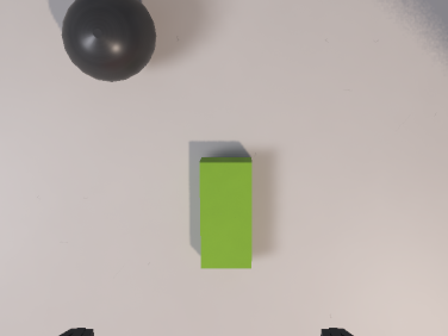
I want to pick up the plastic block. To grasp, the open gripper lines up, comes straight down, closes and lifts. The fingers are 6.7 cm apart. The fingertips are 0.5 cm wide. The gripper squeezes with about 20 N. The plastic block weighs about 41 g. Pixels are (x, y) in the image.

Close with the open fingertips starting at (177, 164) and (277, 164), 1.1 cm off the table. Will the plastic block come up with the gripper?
Yes
